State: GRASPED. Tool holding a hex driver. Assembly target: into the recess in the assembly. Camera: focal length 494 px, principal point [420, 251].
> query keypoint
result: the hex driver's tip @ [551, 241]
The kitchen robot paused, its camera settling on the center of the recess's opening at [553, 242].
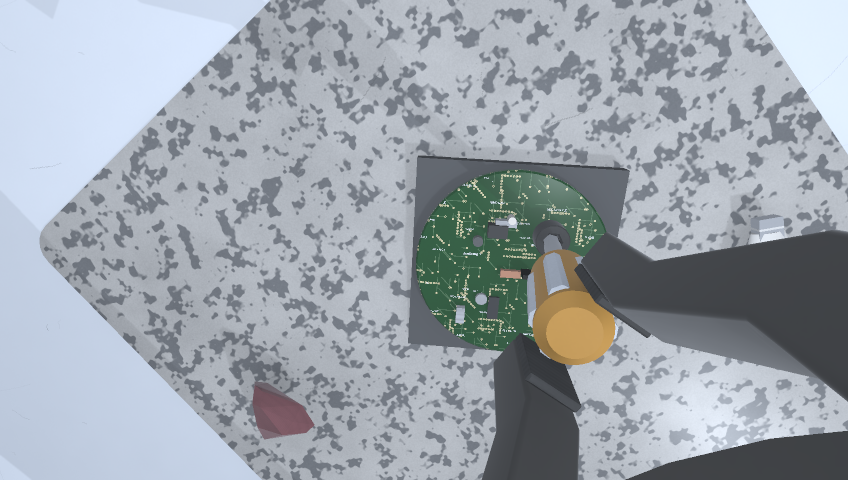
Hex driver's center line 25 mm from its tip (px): [554, 256]
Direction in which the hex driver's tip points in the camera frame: [0.20, -0.23, 0.95]
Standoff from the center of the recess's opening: 2.3 mm
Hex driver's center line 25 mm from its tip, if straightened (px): [563, 261]
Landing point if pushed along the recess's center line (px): [550, 240]

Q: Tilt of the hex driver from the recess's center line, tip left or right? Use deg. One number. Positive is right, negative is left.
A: 7

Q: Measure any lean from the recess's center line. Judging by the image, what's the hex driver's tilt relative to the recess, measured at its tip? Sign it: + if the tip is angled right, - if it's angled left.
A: 7°

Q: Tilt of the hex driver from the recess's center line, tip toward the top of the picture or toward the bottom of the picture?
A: Down

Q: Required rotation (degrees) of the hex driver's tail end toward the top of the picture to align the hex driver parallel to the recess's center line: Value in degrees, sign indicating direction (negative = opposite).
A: -4

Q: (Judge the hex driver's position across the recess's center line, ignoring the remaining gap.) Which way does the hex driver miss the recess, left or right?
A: left

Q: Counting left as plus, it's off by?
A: 1.3 mm

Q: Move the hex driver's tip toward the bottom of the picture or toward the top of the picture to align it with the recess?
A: Down

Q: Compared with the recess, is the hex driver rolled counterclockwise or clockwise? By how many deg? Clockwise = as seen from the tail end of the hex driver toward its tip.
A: 10° clockwise
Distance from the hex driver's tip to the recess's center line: 1.5 mm
